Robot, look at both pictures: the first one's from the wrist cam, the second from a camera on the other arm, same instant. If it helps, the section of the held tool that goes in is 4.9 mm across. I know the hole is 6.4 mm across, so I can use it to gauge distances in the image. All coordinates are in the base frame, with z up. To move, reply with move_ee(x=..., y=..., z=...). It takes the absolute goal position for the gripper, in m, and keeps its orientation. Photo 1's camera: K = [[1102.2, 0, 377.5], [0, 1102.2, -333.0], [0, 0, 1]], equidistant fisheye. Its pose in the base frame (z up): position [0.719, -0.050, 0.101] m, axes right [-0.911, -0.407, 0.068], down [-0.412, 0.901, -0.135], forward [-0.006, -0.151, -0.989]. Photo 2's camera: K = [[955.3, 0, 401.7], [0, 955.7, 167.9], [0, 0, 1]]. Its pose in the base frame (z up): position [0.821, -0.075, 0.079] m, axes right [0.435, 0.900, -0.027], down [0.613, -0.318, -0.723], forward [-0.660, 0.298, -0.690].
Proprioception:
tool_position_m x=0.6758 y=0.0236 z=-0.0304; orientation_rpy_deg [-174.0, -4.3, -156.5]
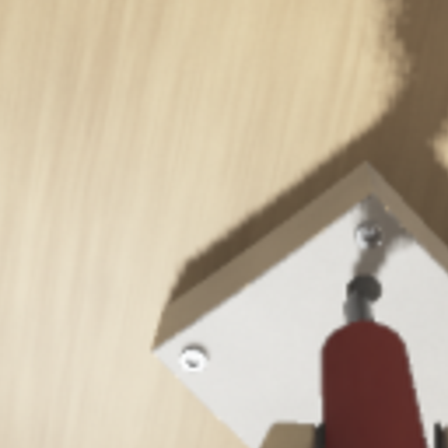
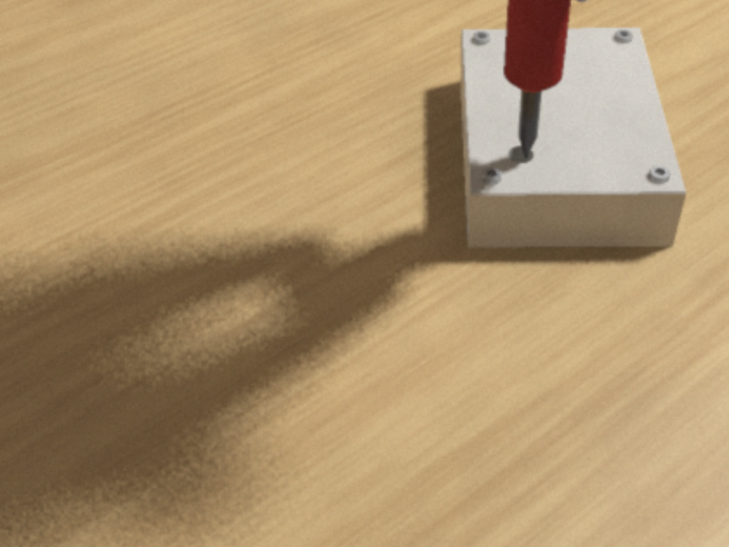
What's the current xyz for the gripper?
x=0.6758 y=0.0236 z=-0.0304
